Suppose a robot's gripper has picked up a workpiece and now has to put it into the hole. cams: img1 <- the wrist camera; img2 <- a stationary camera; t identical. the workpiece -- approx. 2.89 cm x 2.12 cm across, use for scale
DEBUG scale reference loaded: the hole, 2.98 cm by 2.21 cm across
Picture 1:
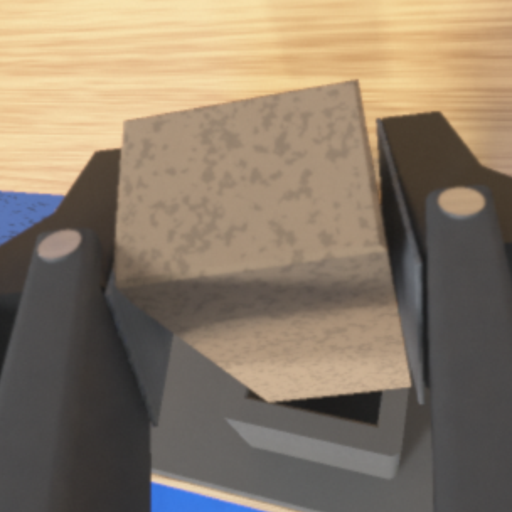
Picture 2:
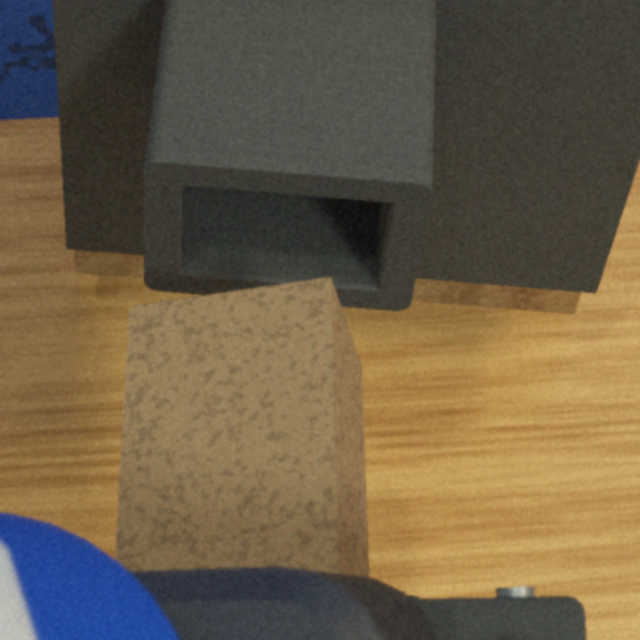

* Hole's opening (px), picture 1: [320, 360]
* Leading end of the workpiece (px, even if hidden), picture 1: [333, 341]
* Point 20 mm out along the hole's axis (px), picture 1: [313, 333]
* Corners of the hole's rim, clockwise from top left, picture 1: [269, 304], [391, 326], [377, 425], [246, 396]
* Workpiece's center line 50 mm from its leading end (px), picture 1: [287, 261]
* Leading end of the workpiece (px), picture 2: [247, 333]
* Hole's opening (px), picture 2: [282, 239]
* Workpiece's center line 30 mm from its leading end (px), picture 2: [245, 515]
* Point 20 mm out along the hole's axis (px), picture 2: [273, 356]
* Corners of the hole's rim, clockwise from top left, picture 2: [182, 187], [390, 204], [376, 289], [180, 273]
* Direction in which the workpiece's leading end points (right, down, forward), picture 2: [0.02, -0.75, 0.66]
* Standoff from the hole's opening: 16 mm
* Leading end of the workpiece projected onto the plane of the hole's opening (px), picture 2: [255, 238]
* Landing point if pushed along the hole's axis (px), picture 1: [337, 363]
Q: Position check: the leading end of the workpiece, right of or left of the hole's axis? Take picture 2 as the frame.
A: Left
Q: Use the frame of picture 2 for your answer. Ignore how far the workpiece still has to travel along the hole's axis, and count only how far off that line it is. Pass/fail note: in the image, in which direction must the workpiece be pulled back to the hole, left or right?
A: Right
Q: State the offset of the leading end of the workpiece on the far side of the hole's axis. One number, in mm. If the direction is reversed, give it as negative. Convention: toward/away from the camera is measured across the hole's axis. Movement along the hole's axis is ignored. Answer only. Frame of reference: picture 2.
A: 0
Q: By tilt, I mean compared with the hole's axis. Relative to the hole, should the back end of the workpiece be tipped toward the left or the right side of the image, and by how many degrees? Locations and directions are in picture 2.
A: Toward the left side, 4 degrees
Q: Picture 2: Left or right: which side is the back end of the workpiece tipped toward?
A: Right
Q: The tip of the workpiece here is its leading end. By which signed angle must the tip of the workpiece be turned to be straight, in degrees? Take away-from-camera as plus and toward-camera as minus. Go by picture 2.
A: -5°
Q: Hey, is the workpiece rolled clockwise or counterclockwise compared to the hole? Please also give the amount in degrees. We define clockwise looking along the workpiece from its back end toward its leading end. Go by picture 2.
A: Counterclockwise, 16 deg
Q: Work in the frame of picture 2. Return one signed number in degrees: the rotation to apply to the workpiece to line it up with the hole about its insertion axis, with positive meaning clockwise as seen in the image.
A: 16
